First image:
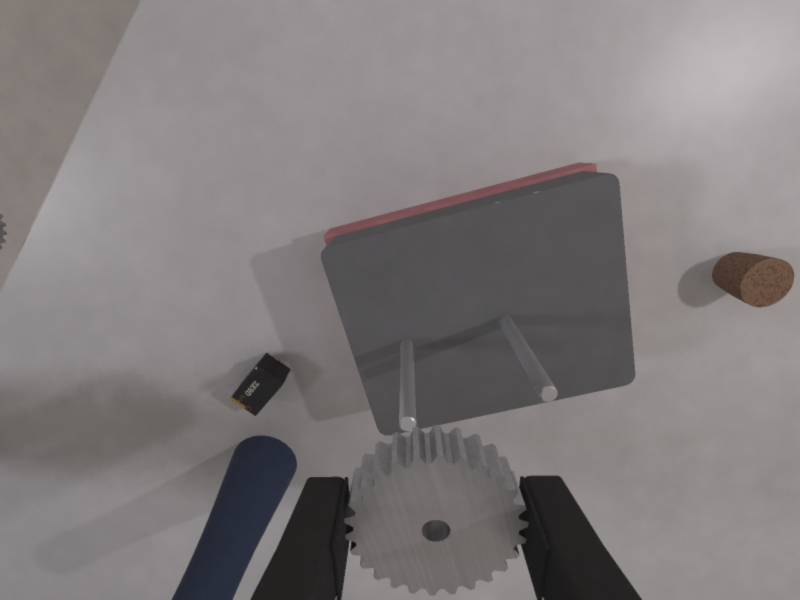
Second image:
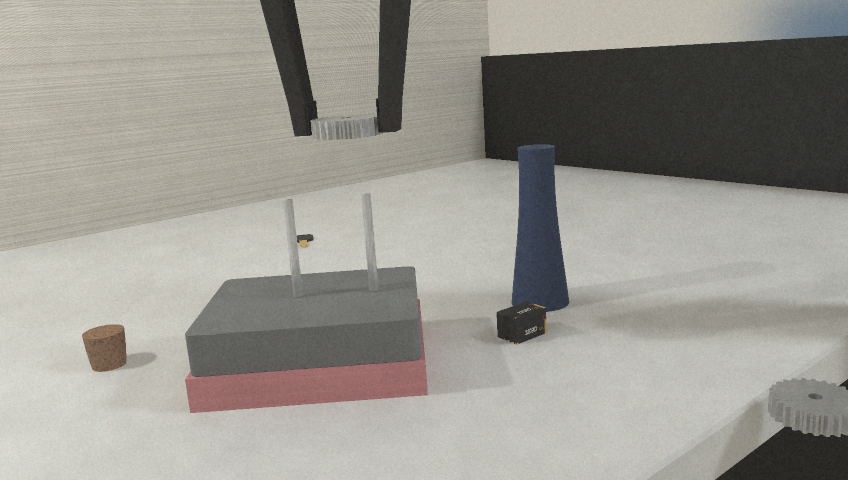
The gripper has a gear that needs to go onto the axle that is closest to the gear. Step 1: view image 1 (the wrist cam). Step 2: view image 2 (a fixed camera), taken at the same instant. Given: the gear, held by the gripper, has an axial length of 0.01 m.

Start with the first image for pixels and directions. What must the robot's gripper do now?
Shift the gear 6.1 mm left and 4.9 mm to the far side. Then guide it straight on.
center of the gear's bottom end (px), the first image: (433, 495)
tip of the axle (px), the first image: (407, 424)
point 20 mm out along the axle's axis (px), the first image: (408, 469)
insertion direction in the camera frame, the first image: [0.01, -0.33, 0.94]
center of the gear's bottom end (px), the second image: (348, 135)
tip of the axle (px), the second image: (365, 192)
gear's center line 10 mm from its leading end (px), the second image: (346, 117)
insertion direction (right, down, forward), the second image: [0.07, 0.97, 0.24]
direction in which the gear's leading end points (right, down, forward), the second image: [0.07, 0.97, 0.24]
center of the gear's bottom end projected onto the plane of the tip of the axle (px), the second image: (353, 194)
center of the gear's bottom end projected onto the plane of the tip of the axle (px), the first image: (426, 411)
